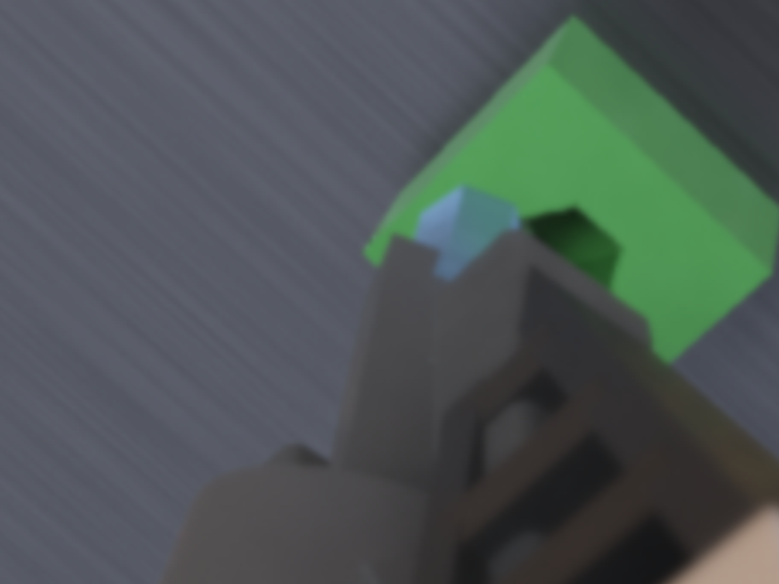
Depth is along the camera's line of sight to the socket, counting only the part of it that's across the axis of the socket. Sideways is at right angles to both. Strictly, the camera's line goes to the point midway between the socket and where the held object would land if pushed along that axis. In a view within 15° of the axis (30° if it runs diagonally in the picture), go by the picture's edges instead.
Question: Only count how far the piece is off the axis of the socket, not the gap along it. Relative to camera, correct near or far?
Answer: Far
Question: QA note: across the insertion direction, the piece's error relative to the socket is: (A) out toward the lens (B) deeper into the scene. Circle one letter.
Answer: A
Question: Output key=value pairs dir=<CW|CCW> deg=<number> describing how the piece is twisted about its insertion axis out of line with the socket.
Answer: dir=CCW deg=20
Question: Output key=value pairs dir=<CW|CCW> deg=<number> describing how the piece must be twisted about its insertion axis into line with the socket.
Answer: dir=CW deg=20
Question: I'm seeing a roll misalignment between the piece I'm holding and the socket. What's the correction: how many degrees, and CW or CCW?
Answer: 20° CW
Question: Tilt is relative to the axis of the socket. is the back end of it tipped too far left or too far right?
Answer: right
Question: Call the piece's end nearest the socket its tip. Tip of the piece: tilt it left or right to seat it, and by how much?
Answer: Right by 6°
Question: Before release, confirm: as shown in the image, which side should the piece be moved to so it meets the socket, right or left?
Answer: Right
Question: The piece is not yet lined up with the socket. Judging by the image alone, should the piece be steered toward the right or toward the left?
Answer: Toward the right
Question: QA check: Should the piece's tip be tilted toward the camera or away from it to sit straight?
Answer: The tip should be tilted 2° away from the camera.
